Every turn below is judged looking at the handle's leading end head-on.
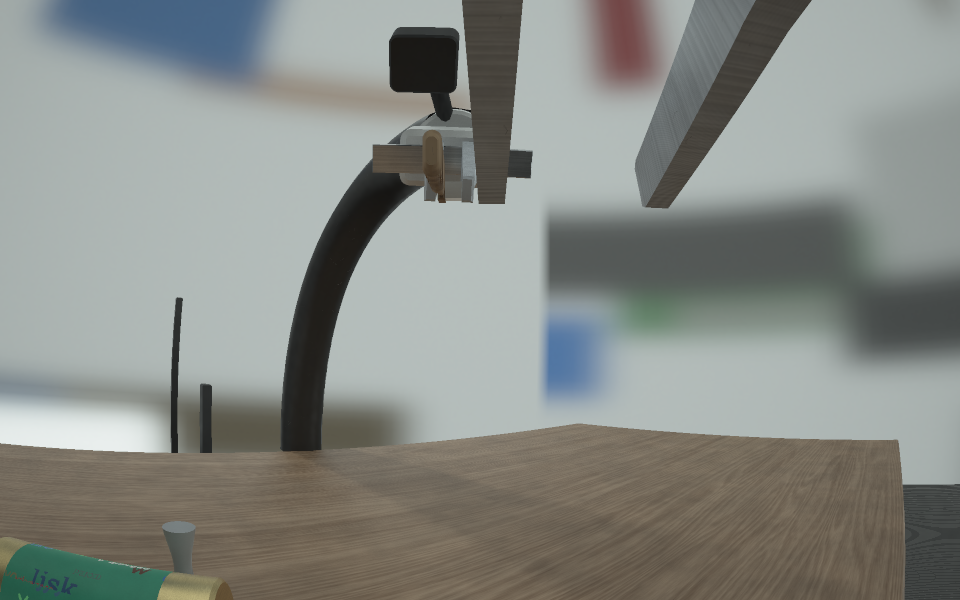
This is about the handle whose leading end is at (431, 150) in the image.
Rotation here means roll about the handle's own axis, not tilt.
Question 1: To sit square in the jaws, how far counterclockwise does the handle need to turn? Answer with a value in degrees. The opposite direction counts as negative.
-3
